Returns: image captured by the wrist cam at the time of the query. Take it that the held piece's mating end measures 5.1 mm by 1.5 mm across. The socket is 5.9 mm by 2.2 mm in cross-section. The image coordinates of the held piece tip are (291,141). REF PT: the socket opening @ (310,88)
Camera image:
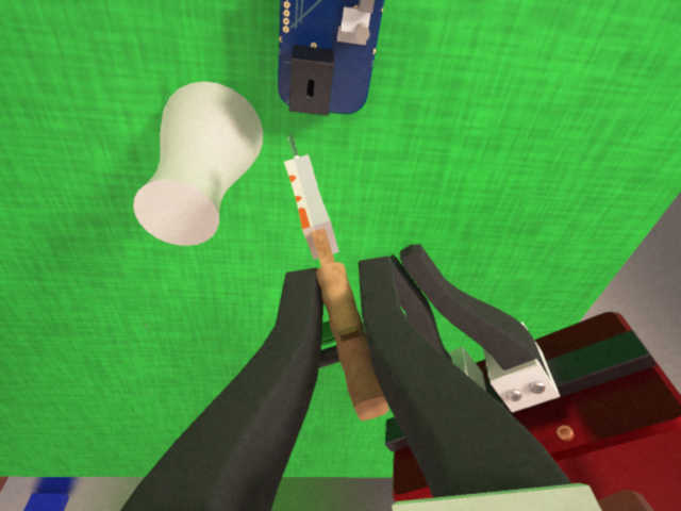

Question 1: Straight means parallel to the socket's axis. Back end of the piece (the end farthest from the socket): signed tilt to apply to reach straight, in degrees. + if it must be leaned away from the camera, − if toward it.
-9.3°
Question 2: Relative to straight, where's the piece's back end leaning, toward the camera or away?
It's leaning away from the camera.
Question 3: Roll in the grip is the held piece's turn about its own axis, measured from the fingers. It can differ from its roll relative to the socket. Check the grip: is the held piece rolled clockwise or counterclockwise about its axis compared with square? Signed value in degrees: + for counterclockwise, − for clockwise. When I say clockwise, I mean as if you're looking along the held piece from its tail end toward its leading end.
-1.3
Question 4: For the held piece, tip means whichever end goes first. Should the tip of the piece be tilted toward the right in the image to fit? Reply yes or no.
yes
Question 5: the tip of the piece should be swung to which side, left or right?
right
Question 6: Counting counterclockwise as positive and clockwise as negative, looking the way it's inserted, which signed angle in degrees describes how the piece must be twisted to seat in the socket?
-18.1°
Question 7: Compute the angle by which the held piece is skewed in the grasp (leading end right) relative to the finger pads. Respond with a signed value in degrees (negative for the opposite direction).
-10.6
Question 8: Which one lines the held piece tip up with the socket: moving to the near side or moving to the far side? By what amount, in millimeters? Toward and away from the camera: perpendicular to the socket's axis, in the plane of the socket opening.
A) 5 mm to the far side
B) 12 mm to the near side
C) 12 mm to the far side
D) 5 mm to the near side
D
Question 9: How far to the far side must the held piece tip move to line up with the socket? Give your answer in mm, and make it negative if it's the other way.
-5
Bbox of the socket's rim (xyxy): [307, 79, 314, 97]
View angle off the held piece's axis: 38.4°
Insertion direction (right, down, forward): [-0.03, -0.66, 0.75]
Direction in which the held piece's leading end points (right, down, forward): [-0.26, -0.77, 0.58]
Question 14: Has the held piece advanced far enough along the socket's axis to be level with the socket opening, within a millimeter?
No
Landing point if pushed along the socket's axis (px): (296,102)
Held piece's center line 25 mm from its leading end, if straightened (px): (285,189)
